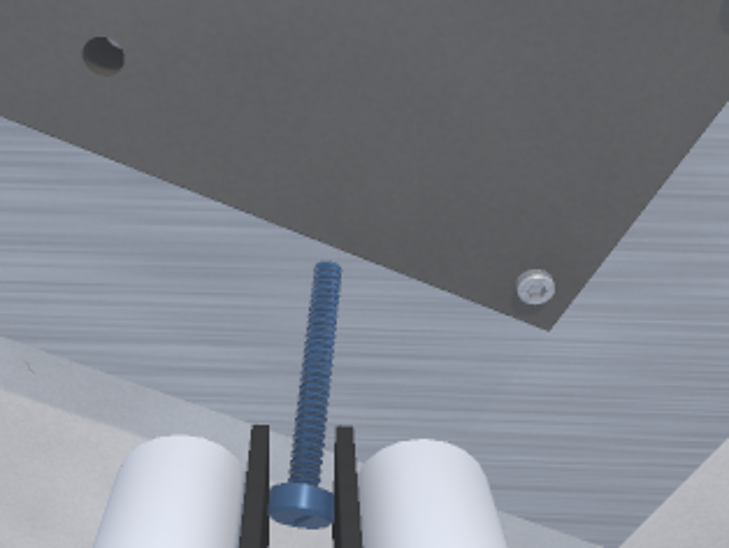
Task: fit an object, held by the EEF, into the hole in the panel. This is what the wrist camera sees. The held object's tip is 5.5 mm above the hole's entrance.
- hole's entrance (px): (103, 56)
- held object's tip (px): (328, 267)
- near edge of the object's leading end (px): (332, 261)
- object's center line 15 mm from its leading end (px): (312, 409)
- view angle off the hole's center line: 27.1°
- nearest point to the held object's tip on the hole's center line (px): (87, 77)
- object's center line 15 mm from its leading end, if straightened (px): (326, 373)
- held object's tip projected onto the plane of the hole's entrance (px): (328, 237)
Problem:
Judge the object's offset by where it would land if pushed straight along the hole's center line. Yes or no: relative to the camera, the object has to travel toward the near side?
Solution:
Yes
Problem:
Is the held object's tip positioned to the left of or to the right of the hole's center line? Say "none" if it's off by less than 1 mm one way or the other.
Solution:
right
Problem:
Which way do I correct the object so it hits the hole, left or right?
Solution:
left
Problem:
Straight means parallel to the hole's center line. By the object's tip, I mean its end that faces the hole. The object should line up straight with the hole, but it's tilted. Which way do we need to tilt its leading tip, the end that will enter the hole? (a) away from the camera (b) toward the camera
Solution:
a
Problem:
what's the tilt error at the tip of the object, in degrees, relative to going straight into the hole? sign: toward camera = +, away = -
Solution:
+22.8°
